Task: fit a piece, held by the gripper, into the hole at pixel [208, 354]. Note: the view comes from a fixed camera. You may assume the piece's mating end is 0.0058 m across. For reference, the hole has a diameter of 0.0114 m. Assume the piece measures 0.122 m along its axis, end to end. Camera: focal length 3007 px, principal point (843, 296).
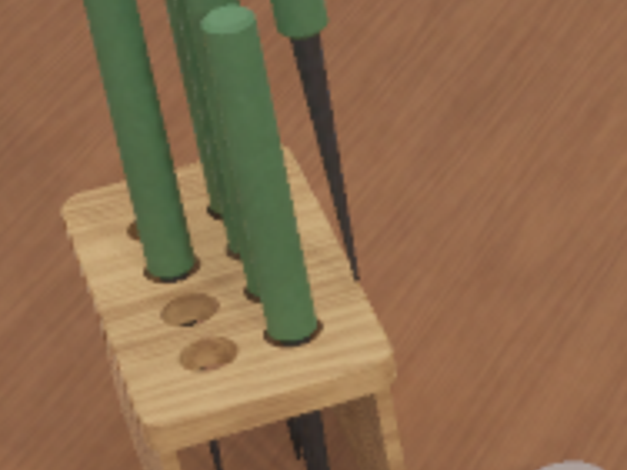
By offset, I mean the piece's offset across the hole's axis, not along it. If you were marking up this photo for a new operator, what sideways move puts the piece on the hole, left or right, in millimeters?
Left, 30 mm
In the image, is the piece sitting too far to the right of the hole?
Yes
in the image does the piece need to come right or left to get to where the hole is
left
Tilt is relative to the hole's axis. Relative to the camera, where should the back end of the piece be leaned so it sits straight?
Toward the camera
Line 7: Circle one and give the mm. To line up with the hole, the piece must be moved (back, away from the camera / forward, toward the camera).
Forward, toward the camera, 11 mm
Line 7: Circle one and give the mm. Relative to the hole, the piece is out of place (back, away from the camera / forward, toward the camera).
Back, away from the camera, 11 mm
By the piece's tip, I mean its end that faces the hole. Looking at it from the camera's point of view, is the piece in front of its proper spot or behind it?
behind
